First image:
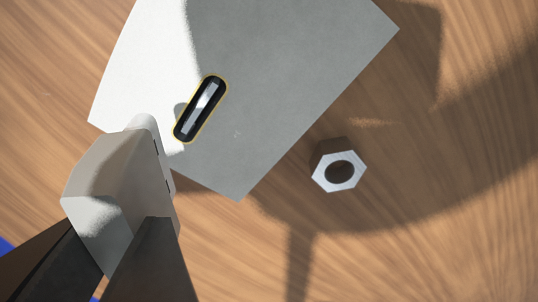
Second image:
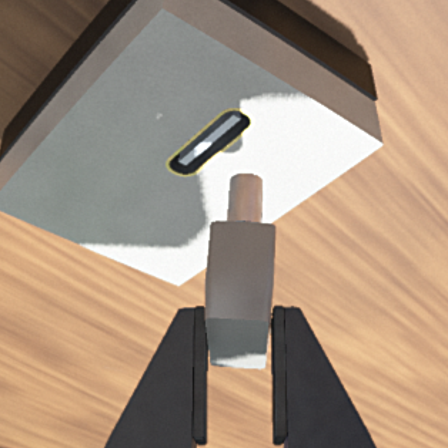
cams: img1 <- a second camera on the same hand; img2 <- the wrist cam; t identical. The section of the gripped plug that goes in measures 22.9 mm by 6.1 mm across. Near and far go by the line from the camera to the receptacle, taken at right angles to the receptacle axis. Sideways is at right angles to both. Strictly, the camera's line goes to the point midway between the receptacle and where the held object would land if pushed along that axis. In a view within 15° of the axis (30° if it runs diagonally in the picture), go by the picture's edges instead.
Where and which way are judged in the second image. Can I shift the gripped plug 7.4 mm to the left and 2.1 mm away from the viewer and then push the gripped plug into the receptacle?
No. Swing the gripped plug's rear end 4 degrees to the right and 5 degrees toward the viewer, pivoting on its leading end. Twist it 40 degrees clockwise, as seen from its rear end. Then make that move, and push it straight in.
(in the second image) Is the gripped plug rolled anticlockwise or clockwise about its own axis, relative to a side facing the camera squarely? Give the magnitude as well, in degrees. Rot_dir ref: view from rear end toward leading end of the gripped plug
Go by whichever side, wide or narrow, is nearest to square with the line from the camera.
2 degrees anticlockwise
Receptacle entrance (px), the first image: (197, 111)
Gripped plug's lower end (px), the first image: (154, 158)
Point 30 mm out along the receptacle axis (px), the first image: (168, 186)
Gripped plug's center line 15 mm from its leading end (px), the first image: (135, 199)
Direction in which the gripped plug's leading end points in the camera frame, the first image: [-0.08, -0.50, 0.86]
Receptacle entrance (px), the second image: (208, 144)
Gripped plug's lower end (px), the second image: (246, 206)
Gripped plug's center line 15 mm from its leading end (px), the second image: (241, 277)
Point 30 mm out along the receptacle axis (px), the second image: (206, 267)
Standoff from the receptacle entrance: 17.8 mm
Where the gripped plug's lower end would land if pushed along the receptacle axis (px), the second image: (245, 136)
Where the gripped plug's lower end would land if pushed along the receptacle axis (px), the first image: (173, 119)
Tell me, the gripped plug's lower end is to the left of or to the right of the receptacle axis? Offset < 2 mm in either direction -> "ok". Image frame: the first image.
Left
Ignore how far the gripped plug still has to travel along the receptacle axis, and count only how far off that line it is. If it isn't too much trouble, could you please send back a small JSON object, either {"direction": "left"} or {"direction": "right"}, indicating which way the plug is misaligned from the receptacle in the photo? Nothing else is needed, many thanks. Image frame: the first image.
{"direction": "left"}
